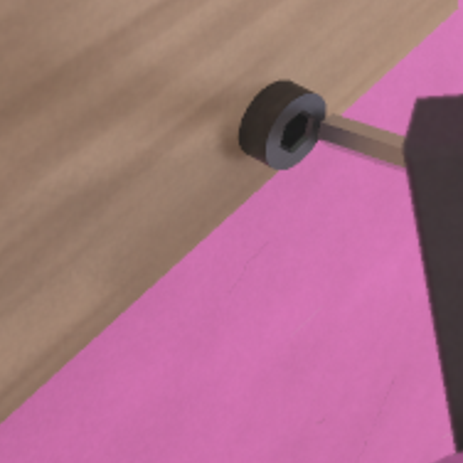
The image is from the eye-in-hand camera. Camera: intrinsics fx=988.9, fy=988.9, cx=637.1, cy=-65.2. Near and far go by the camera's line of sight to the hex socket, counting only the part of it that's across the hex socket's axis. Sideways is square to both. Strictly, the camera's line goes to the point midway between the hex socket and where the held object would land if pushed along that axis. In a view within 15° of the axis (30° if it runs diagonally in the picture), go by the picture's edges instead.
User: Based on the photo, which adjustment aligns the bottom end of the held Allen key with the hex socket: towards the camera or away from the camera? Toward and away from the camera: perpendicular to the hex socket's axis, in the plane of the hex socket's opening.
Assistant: towards
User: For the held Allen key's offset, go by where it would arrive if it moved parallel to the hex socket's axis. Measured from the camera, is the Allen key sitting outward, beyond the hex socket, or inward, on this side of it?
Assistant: Outward
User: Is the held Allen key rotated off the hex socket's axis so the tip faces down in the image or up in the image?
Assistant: down
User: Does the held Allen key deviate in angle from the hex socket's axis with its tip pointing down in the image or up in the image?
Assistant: down
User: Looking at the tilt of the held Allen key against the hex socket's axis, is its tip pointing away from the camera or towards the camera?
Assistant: away
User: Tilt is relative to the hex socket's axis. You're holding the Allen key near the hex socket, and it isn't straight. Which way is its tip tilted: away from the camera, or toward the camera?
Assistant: away
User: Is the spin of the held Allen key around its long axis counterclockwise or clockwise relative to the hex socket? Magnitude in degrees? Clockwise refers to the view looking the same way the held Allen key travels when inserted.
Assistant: Unclear from this view: somewhere between 13.0° clockwise and 17.0° counterclockwise. I'd look again from closer, or from another side.
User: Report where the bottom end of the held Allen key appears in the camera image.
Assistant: [328, 129]
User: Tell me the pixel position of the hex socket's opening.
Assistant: [297, 131]
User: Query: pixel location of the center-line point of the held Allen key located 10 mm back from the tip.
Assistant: [376, 145]
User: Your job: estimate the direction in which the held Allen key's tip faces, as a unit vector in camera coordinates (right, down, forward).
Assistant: [-0.87, -0.15, 0.47]
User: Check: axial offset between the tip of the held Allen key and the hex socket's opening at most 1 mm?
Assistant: yes
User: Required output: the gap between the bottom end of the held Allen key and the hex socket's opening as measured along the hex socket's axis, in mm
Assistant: 0.6
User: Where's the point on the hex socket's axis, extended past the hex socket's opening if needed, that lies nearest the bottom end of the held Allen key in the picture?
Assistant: [300, 133]
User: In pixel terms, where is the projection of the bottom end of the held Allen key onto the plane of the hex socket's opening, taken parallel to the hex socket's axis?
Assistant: [325, 127]
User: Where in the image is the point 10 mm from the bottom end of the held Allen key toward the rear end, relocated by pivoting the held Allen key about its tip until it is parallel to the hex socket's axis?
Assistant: [379, 155]
